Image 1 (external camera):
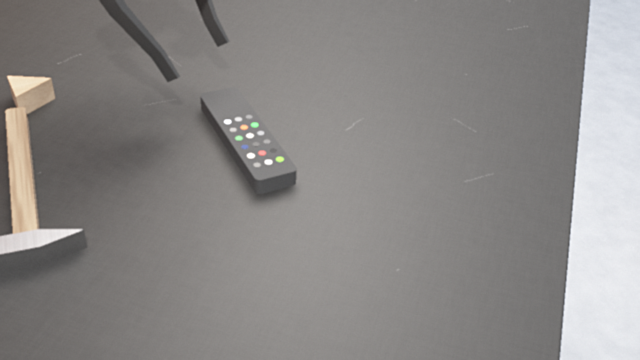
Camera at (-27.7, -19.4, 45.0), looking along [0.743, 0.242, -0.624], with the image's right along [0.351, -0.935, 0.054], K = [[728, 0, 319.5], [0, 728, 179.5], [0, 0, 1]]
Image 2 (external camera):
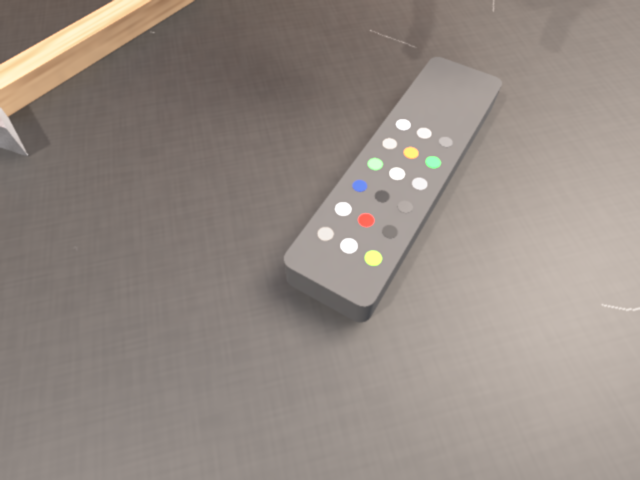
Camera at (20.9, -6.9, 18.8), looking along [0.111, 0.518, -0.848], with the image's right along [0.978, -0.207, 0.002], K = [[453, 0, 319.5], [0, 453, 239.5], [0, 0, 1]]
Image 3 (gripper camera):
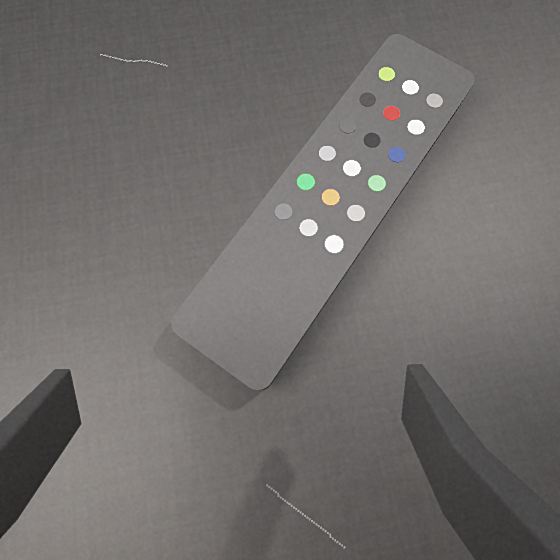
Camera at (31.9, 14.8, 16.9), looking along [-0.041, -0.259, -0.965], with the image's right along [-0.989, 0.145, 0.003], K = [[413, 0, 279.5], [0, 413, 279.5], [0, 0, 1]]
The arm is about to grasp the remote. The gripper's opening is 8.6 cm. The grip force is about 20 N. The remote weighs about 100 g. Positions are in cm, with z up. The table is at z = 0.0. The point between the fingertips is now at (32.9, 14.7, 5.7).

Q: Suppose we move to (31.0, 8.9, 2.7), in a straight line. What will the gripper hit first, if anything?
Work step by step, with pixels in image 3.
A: Path of the gripper's tip: (240, 395) to (277, 225)
Height above the table: 5.7 cm to 2.7 cm
Nothing is in the way.
Answer: Nothing

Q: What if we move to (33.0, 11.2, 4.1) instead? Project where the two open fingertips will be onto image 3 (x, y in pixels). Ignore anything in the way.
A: (93, 283) and (362, 279)

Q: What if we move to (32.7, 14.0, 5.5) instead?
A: (85, 367) and (402, 363)

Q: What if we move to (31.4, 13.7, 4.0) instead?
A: (147, 355) and (425, 351)

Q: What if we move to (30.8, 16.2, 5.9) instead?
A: (156, 444) and (499, 439)
